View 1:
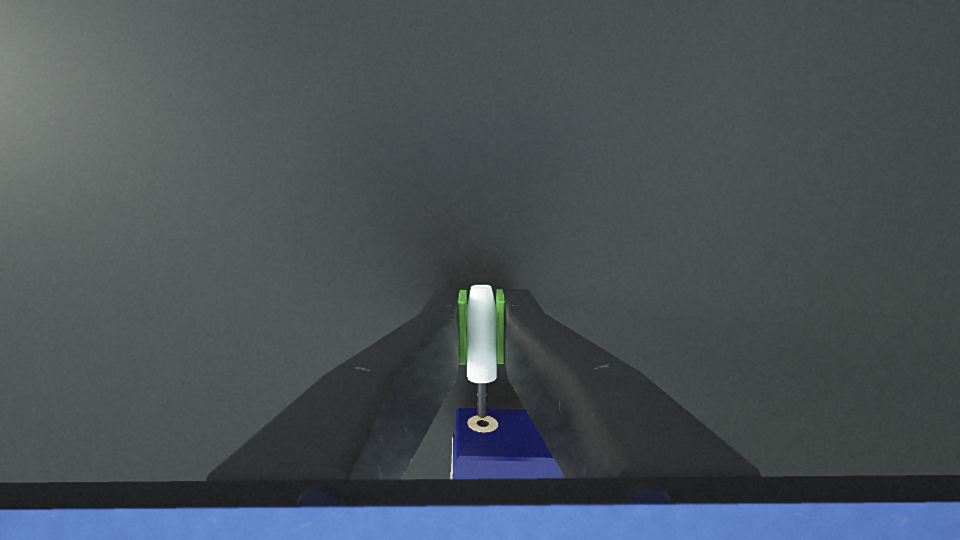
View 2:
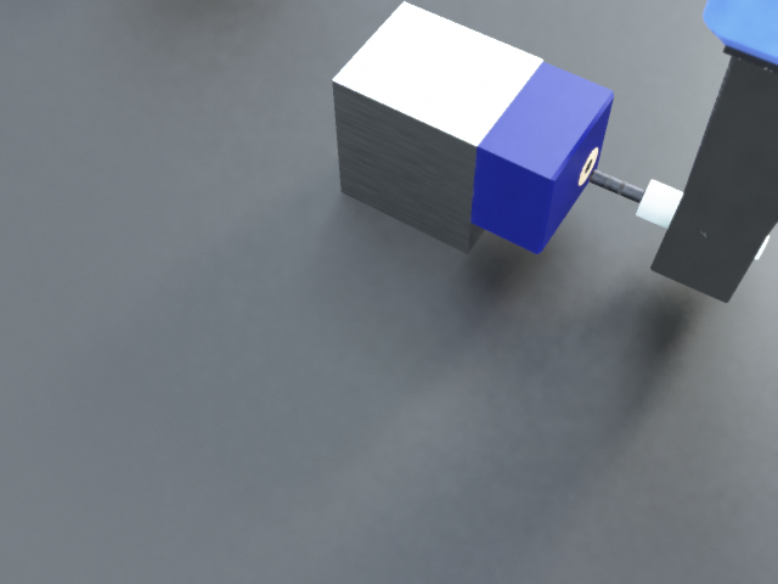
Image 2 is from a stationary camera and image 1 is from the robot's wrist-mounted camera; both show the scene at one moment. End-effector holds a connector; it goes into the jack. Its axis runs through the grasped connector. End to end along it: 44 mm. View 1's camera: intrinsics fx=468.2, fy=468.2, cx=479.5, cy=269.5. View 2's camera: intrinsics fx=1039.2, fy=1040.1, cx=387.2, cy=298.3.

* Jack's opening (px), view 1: (482, 423)
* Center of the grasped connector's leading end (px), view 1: (482, 416)
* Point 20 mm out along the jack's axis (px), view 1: (487, 367)
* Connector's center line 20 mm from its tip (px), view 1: (482, 359)
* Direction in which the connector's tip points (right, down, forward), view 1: [0.01, 0.98, 0.19]
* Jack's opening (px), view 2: (588, 166)
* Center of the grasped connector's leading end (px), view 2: (591, 175)
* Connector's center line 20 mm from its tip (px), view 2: (667, 207)
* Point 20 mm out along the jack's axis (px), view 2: (663, 200)
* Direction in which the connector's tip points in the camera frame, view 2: [-0.88, -0.42, 0.23]
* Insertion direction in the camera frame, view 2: [-0.84, -0.44, 0.30]
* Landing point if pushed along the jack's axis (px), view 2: (586, 173)
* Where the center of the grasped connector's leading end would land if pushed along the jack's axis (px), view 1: (482, 419)
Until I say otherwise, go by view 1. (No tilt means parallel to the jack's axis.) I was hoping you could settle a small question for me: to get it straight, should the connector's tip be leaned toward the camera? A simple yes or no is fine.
No
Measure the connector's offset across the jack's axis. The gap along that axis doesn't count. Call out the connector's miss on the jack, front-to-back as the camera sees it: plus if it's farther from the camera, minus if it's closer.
+3 mm
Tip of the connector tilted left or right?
Right
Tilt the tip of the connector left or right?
Left
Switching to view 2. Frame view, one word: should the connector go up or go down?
up
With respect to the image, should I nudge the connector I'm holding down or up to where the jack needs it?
up
